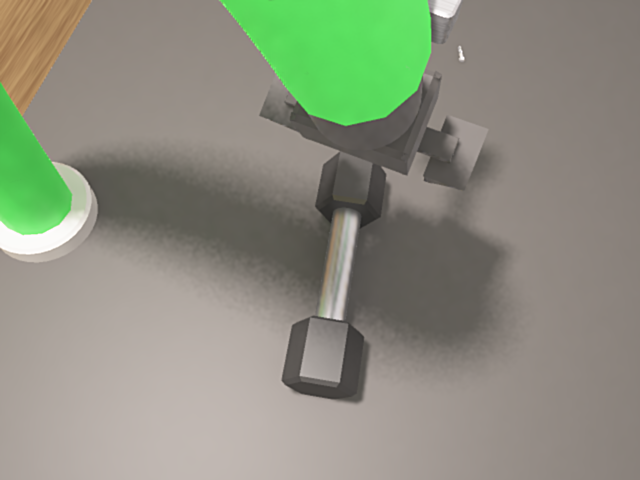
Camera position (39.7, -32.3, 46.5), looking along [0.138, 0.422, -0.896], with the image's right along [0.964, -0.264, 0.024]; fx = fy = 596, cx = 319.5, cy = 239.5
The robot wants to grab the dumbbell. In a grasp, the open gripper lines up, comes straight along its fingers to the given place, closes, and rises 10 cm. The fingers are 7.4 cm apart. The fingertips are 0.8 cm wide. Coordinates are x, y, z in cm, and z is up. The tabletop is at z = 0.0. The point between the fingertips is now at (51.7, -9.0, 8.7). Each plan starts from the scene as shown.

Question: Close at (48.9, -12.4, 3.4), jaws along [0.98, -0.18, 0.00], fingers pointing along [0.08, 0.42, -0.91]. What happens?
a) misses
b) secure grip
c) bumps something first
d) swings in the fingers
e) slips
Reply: e

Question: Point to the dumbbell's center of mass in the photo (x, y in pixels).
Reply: (338, 268)

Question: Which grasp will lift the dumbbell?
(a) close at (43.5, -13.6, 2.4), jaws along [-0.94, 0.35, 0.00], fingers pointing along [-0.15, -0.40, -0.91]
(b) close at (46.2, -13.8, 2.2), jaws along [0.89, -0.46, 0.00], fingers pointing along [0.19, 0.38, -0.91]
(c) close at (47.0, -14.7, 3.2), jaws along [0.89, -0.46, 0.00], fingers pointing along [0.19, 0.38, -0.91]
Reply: (b)
